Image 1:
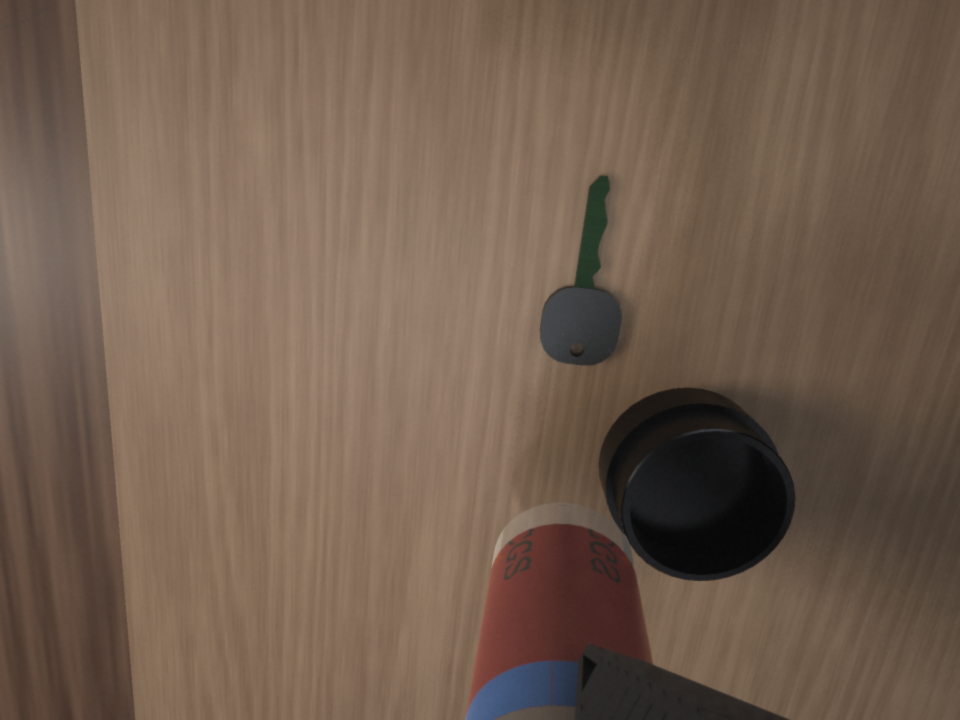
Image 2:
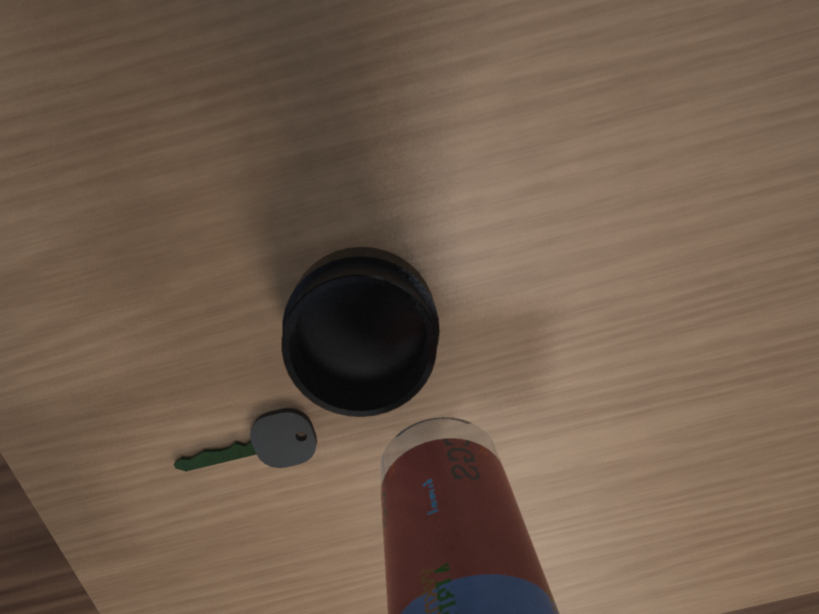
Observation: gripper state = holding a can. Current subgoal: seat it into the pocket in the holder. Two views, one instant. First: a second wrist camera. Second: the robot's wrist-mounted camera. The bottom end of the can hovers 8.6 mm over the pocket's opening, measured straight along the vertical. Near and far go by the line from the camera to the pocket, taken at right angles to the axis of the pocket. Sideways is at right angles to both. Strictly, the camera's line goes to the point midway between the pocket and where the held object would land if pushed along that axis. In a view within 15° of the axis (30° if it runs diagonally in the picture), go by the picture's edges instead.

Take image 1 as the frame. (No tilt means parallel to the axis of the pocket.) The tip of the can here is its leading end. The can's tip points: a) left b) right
b
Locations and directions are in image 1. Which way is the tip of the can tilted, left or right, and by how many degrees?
Right, 5 degrees
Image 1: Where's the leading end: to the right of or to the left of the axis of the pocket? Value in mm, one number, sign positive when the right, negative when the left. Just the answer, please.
-38
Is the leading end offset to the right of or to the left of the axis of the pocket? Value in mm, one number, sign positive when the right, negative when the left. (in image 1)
-38
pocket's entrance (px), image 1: [707, 508]
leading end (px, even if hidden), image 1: [562, 558]
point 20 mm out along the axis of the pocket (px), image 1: [737, 555]
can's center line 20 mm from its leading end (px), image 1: [562, 615]
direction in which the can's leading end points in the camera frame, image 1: [0.13, -0.29, 0.95]
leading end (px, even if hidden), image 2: [438, 462]
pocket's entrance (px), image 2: [359, 349]
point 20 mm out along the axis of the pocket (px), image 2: [356, 383]
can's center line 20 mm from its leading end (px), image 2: [449, 515]
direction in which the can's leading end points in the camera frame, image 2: [-0.09, -0.40, 0.91]
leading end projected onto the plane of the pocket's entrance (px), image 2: [435, 444]
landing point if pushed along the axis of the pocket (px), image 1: [559, 539]
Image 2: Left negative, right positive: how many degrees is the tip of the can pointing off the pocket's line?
-2°
